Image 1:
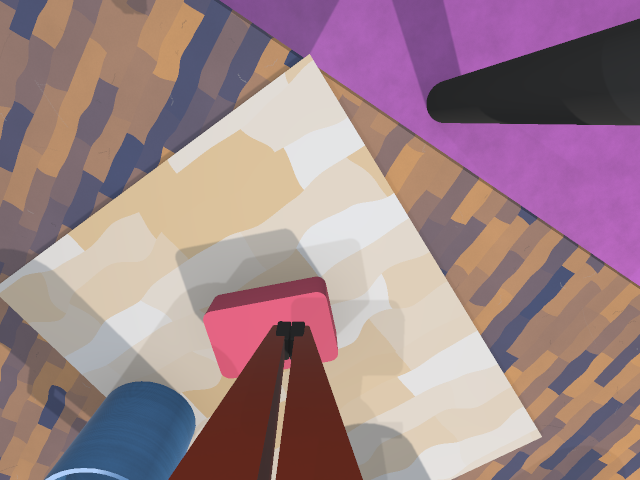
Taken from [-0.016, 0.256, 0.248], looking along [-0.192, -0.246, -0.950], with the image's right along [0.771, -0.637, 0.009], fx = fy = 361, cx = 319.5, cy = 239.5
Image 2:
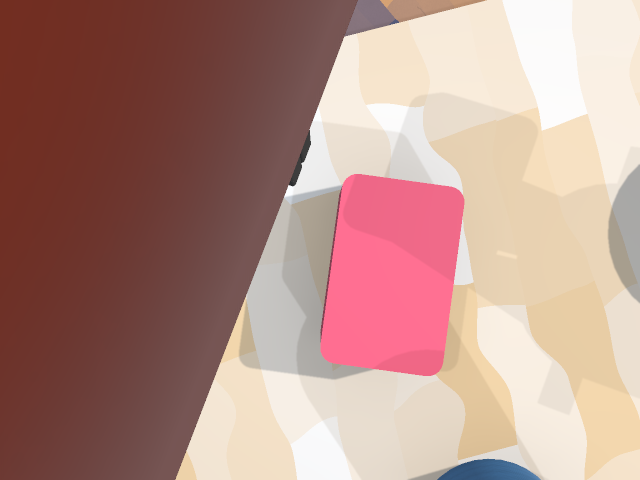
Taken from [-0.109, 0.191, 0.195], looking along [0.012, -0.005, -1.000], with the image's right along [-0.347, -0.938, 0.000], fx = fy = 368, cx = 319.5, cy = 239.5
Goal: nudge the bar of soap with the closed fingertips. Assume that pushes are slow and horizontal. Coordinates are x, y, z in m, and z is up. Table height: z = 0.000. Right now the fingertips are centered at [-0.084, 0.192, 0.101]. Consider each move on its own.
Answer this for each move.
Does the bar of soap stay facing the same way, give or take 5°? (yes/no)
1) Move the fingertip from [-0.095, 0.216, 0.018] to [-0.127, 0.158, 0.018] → no
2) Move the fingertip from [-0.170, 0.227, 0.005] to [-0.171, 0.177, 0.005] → no
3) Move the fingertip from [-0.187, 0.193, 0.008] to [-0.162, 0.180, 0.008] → yes
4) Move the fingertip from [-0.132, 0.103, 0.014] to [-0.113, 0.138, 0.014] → no
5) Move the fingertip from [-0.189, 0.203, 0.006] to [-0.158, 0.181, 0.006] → yes
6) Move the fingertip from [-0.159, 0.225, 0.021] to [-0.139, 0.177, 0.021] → no
